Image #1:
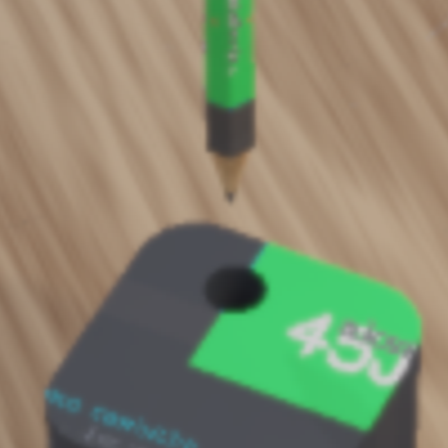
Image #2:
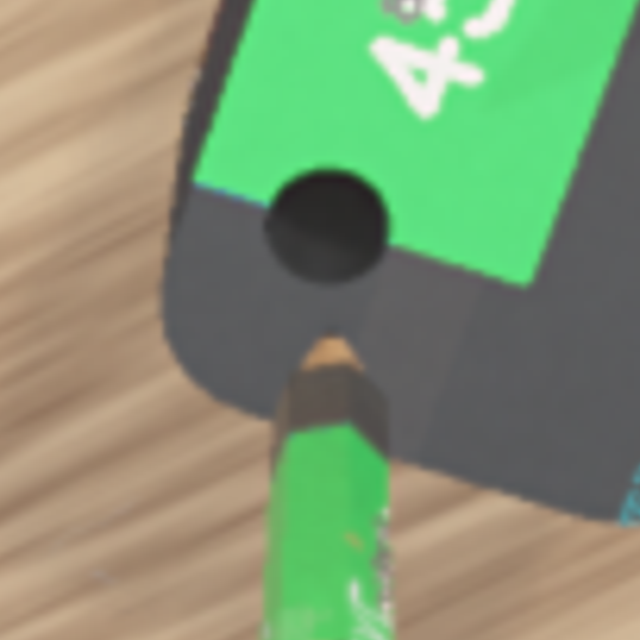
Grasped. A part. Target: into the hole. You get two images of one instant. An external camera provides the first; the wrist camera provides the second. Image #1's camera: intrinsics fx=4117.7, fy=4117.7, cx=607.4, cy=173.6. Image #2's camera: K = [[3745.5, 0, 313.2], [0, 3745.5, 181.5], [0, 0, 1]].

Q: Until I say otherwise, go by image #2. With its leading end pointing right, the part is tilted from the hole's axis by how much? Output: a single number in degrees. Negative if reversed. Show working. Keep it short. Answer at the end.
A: Leading end at (331, 335)
30 mm back along its center line: (327, 540)
If it were straight, that would be at (328, 540)
The difference has a component of 0.7 px left
At about 17.86 px/mm, that's 0.7 / 17.86 = 0.0 mm
Its back end leans asin(0.0 / 30) = 0° that way
So: 0

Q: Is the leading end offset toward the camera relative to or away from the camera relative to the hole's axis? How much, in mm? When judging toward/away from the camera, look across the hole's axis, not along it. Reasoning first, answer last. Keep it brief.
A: Image #2: leading end at (331, 335), hole at (328, 225)
Image #1: leading end at (230, 202), hole at (236, 289)
Let g be the gap along the axis, d the offset away from image #2's camera, and s the offset to the right in image #2
s ≈ 0.3 mm
In image #2 it looks 6.9 mm out along the axis: 0.36 g + 0.93 d = 6.9
In image #1 it looks 11.5 mm out along the axis: 0.65 g + 0.12 d - 0.75 s = 11.5
Solving: g = 18.0 mm, d = 0.5 mm
So: 0.5 mm away

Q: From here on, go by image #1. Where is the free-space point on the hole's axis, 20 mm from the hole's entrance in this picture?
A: (234, 190)

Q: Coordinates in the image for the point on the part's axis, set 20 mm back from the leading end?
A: (229, 97)

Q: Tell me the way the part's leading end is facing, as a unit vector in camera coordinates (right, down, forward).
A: [-0.06, 0.68, 0.74]

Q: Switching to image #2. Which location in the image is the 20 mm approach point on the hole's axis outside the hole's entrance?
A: (326, 339)

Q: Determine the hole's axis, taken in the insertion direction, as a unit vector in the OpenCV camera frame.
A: [0.01, -0.35, 0.94]

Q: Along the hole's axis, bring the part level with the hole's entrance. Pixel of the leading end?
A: (332, 233)

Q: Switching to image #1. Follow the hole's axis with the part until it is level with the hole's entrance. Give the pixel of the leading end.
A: (231, 291)
